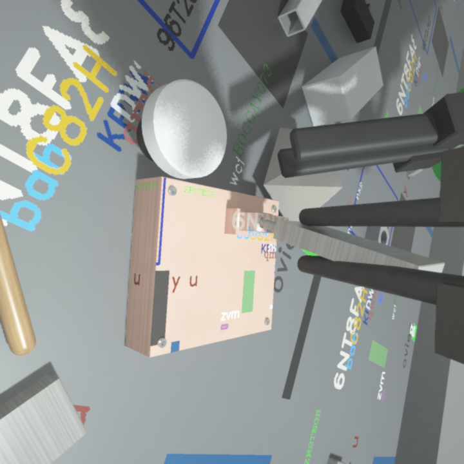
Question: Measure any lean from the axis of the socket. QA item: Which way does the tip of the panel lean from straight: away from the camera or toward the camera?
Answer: The tip leans 3° away from the camera.
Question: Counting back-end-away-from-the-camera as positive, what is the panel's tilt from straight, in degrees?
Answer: -3 degrees
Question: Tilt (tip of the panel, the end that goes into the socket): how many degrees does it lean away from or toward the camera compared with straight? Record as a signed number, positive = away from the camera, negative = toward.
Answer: 3°
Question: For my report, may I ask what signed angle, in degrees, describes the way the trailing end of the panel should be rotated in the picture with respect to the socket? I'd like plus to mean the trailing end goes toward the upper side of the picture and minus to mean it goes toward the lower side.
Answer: +14°
